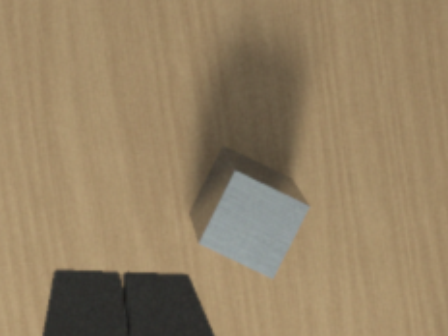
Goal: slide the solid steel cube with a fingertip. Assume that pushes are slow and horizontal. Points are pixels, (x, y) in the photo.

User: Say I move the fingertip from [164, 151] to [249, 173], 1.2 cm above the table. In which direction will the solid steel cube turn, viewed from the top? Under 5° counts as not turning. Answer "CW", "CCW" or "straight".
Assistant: CW
